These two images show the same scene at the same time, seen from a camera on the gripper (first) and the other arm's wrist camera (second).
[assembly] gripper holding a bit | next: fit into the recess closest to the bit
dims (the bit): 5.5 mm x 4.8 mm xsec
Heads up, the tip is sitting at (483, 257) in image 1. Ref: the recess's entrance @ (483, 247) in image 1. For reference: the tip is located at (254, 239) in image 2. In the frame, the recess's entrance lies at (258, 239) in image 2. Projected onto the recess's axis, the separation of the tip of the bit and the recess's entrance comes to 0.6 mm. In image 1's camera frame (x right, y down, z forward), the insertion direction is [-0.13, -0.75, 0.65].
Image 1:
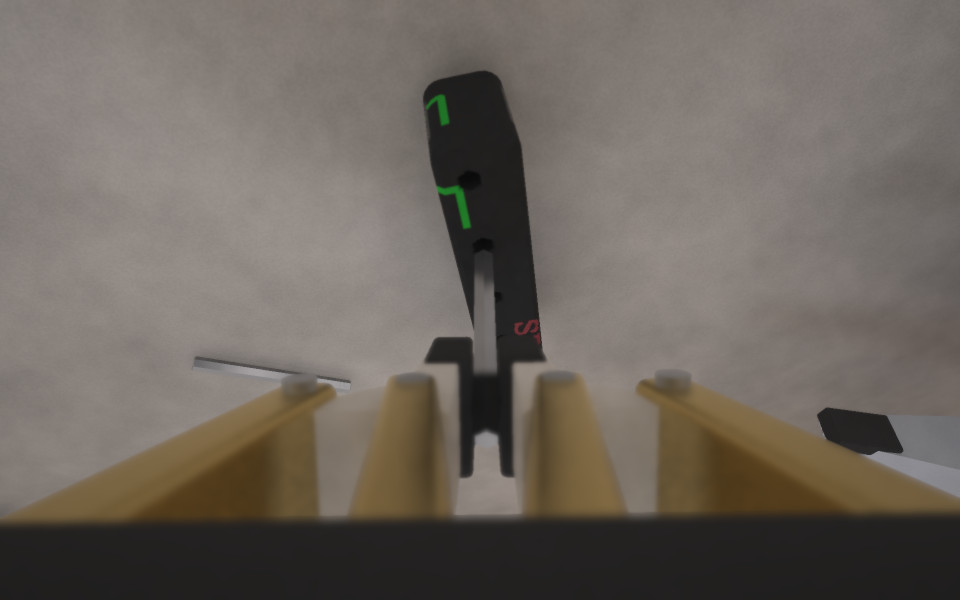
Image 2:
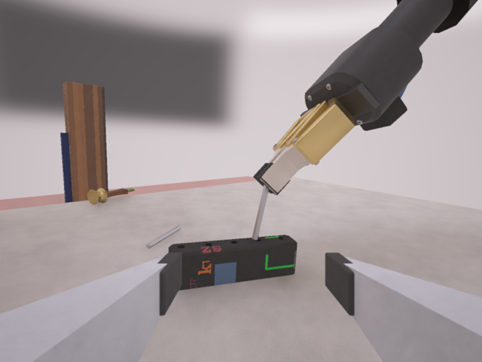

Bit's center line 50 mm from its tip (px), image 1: (485, 395)
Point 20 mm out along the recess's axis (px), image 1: (494, 303)
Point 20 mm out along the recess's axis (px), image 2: (259, 217)
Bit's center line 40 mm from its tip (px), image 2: (264, 193)
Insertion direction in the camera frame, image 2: [-0.05, 0.98, 0.17]
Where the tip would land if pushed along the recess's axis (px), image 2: (254, 240)
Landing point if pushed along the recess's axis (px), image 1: (483, 255)
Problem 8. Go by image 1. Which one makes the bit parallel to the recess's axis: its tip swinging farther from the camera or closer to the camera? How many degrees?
Closer, 12°
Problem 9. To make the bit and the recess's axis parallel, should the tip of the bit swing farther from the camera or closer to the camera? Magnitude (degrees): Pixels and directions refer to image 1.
Closer, 12°
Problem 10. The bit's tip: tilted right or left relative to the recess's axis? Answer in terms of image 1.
Right
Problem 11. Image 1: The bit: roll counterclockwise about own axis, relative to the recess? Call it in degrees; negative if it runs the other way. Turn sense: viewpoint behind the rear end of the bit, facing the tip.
-7
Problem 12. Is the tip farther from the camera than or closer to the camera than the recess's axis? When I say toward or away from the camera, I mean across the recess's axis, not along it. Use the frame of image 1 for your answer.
Farther
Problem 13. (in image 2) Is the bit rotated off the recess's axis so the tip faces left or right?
Left
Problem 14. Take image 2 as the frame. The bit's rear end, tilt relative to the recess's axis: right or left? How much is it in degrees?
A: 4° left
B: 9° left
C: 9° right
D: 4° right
C
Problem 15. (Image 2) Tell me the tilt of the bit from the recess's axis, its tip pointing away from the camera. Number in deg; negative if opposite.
-10
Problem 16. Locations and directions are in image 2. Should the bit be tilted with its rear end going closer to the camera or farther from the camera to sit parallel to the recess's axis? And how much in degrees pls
Closer, 10°
